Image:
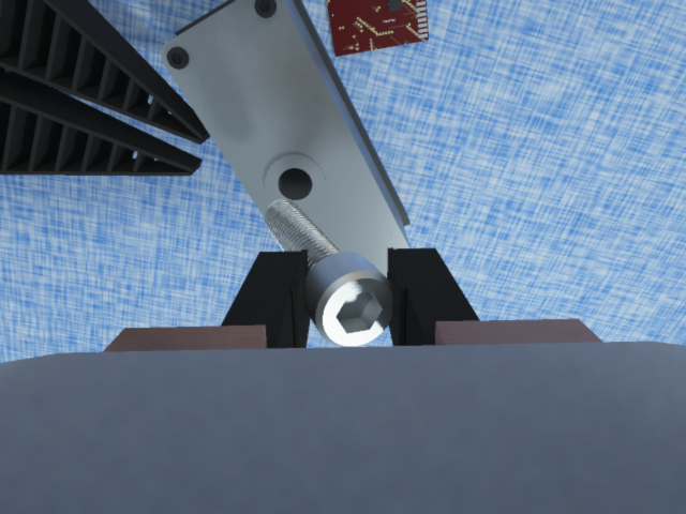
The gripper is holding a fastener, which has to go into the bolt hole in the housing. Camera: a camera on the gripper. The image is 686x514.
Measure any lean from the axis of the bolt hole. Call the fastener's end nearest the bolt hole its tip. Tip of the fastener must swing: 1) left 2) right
2
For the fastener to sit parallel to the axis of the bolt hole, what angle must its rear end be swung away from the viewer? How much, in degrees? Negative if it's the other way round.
8
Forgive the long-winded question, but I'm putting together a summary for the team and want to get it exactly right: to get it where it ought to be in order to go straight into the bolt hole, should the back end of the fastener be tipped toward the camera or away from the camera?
Away
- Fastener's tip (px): (281, 215)
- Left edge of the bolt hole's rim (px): (278, 181)
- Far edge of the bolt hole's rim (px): (292, 200)
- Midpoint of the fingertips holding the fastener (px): (347, 284)
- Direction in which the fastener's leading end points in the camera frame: [-0.35, -0.39, 0.85]
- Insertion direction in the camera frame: [-0.03, -0.49, 0.87]
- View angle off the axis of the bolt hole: 22°
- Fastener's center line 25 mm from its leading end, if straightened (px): (275, 254)
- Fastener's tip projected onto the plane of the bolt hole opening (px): (286, 184)
